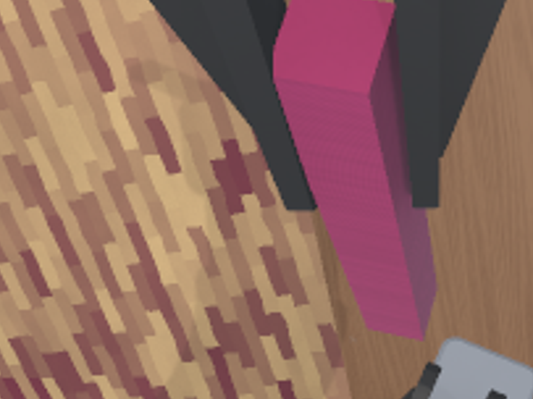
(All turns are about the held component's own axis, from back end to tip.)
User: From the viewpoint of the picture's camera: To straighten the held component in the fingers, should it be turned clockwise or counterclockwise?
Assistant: Counterclockwise

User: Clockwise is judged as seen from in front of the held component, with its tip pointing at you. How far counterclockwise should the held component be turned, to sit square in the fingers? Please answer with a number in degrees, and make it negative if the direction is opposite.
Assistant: -15

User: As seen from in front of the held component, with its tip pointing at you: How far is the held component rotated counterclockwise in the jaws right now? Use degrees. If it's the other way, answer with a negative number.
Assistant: 15
